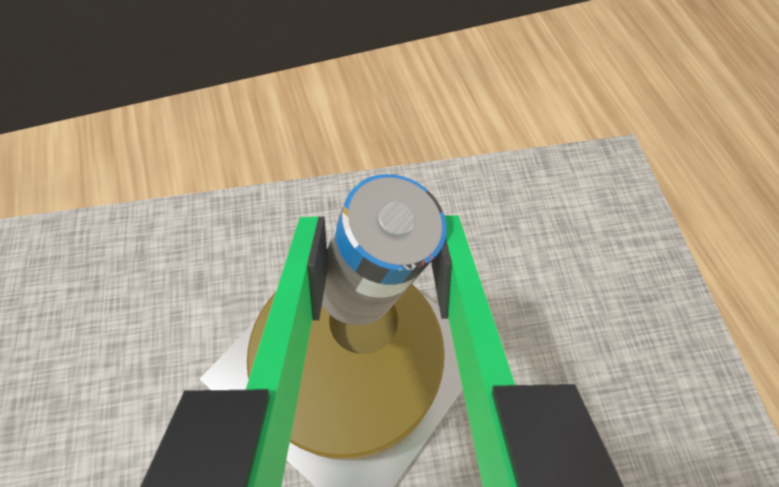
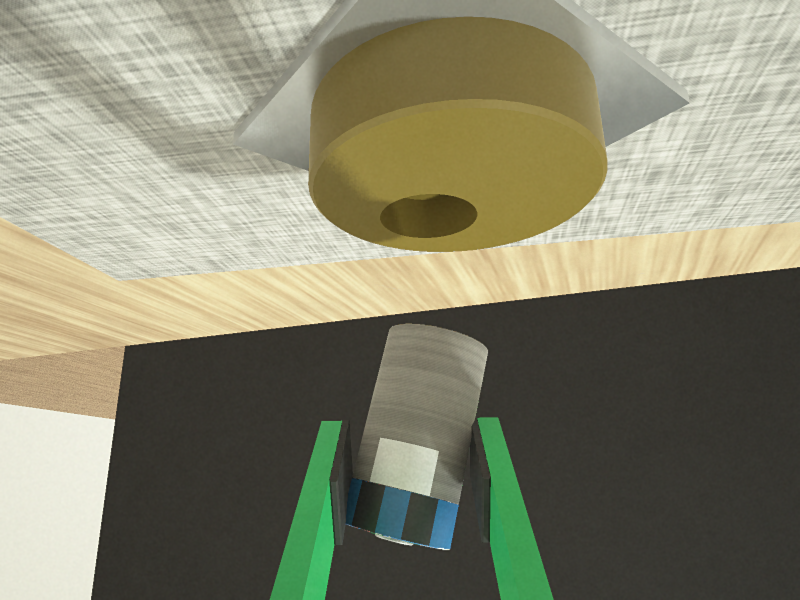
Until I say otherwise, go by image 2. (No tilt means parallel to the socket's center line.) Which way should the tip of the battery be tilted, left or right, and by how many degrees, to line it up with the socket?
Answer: Left, 14 degrees

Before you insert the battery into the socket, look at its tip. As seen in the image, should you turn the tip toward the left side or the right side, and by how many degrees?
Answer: The left side, 14 degrees

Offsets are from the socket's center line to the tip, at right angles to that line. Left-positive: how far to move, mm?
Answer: 1.7 mm

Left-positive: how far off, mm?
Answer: -1.7 mm
